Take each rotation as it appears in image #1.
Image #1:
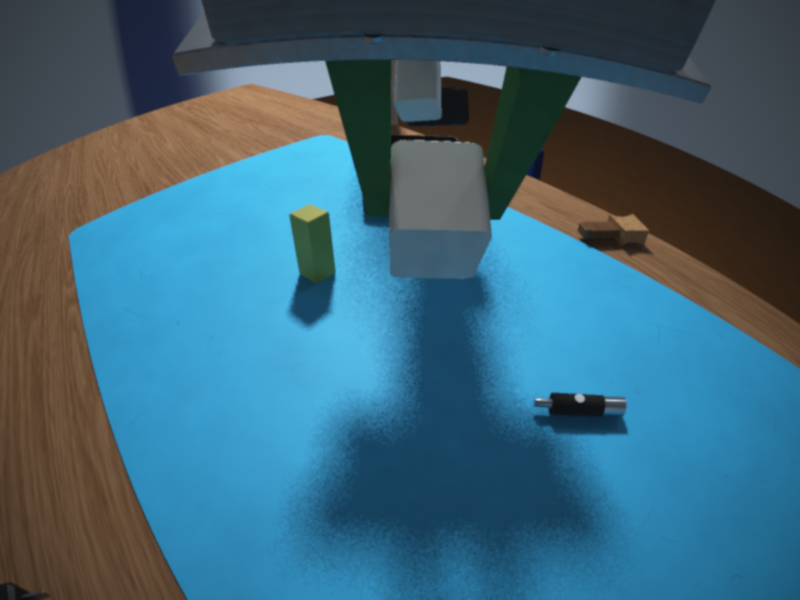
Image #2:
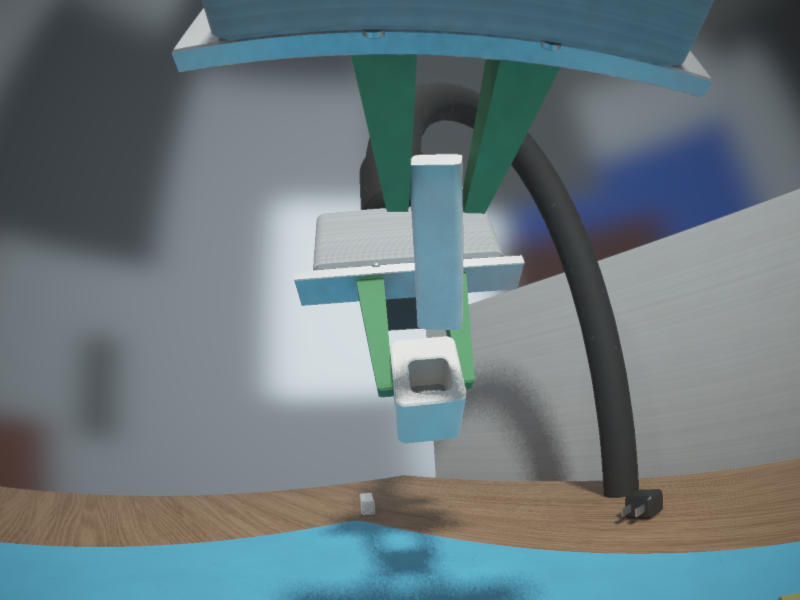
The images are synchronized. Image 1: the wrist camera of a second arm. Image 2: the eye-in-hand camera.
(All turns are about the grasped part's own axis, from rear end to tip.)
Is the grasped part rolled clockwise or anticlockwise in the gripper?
anticlockwise
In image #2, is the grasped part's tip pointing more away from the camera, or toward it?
away
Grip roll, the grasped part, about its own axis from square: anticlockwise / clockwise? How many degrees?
10° anticlockwise
